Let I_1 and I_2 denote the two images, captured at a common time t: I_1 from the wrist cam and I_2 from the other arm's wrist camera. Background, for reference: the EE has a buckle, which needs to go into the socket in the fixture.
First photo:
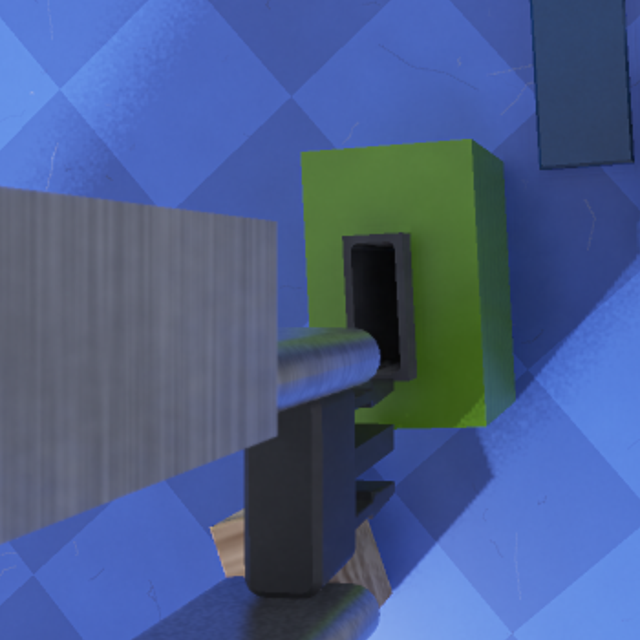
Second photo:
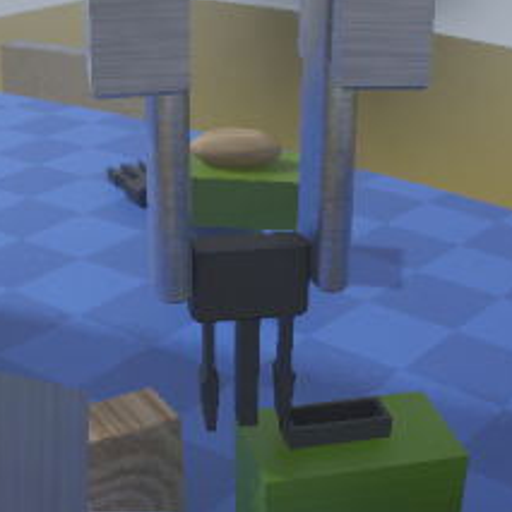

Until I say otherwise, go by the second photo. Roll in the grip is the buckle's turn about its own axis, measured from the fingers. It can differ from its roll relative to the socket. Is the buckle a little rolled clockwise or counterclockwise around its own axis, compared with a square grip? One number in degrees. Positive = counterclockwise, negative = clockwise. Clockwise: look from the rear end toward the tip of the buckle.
0.4
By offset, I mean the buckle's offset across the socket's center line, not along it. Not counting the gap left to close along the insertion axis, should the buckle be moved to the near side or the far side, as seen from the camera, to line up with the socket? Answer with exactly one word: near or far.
far
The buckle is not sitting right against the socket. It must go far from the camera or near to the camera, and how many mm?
Far from the camera, by 4.8 mm.
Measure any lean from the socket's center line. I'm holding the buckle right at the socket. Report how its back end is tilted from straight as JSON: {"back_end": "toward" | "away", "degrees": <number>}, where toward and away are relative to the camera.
{"back_end": "toward", "degrees": 2.0}
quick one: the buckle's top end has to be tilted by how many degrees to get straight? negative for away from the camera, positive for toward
-2.0°
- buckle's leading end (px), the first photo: (374, 436)
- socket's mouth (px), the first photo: (375, 308)
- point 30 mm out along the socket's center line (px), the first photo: (310, 315)
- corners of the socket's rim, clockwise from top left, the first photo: (350, 243), (394, 241), (400, 373), (356, 374)
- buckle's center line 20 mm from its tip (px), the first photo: (339, 458)
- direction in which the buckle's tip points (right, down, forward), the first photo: [0.13, 0.00, 0.99]
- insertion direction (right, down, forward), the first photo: [0.17, 0.00, 0.99]
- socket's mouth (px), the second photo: (335, 412)
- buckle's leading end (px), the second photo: (245, 419)
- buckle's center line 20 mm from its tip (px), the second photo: (247, 343)
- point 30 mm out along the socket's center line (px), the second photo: (342, 295)
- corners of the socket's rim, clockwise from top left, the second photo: (285, 409), (374, 399), (385, 415), (294, 426)
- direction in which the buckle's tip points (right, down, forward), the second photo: [-0.05, 0.79, 0.61]
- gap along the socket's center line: 0.3 mm
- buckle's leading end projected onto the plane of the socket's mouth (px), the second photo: (245, 420)
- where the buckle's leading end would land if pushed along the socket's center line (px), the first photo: (374, 435)
